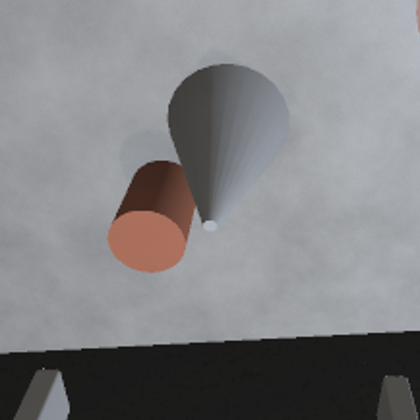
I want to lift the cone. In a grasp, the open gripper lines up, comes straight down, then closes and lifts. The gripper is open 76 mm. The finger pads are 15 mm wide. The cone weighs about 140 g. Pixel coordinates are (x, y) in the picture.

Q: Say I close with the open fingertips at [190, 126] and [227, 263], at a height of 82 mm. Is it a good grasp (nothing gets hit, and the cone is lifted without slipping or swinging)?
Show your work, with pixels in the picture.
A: Way in: clear.
The fingers overlap it by 22 mm from their tips.
Width at the pads: 18 mm
Once gripped, the pads press on it about 20° from head-on.
Weight: about 140 g
Center of mass: [224, 144], 2 mm horizontally from the middle of where it's gripped
The pads can hold that.
Answer: Yes
